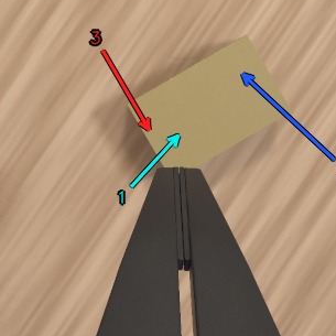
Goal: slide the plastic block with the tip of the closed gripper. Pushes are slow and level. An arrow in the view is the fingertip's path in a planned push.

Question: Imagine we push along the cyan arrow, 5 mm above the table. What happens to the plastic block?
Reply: It slides along with almost no turn.
